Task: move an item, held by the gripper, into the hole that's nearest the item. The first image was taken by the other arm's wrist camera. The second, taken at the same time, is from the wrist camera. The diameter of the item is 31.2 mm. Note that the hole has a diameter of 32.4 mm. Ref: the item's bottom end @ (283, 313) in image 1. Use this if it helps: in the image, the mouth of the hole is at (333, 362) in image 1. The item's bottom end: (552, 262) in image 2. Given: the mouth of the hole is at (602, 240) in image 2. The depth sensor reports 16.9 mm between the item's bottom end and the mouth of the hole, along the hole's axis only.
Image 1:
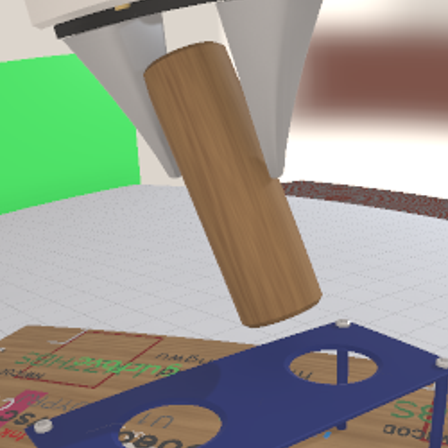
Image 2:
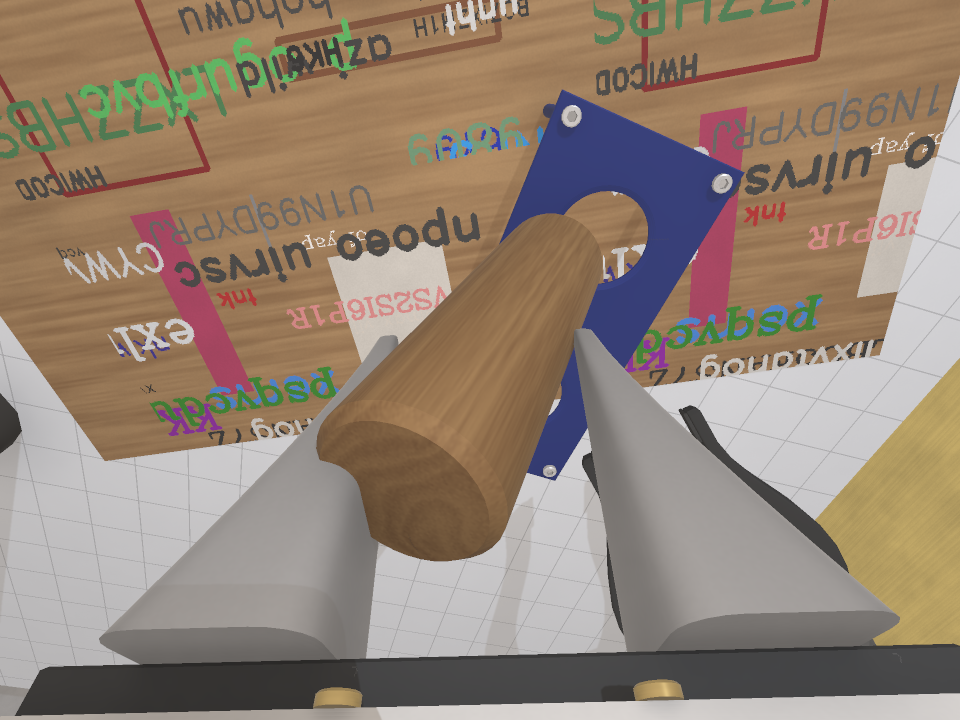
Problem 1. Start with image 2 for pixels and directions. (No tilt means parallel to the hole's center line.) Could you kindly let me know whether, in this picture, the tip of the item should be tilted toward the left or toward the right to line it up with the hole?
The tip should be tilted toward the left.
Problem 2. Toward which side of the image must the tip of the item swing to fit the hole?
Left
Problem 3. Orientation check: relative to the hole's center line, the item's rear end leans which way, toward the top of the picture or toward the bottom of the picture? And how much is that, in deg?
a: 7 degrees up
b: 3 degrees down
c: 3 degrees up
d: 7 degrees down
b
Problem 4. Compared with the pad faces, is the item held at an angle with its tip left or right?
right
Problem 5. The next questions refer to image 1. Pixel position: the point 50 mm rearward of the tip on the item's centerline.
(233, 185)
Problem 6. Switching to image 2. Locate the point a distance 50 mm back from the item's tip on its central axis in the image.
(505, 334)
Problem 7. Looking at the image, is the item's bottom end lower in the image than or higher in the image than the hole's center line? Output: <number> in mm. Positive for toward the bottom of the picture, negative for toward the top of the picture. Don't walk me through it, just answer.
2.2
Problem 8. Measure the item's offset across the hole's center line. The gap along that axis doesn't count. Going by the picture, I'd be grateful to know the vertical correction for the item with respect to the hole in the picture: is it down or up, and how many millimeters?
Up, 2.2 mm
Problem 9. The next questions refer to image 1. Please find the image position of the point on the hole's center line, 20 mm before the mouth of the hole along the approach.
(333, 311)
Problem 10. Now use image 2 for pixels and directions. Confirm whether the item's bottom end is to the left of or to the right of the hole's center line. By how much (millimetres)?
left, 19.2 mm
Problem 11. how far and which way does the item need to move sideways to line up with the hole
19.2 mm right
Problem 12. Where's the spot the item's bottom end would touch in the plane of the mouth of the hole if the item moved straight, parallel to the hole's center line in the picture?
(545, 247)
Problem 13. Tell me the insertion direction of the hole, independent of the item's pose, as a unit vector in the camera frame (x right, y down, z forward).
[-0.01, -0.49, 0.87]
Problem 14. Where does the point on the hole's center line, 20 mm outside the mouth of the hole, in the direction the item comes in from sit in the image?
(616, 258)
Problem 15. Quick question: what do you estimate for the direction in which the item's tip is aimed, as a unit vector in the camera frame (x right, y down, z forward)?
[0.34, -0.50, 0.80]
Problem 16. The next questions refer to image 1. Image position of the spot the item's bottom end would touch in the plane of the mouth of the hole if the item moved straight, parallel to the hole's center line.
(285, 355)
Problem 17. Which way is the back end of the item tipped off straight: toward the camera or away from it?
The back end is tipped away from the camera.
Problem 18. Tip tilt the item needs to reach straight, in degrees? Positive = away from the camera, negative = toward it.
+8°
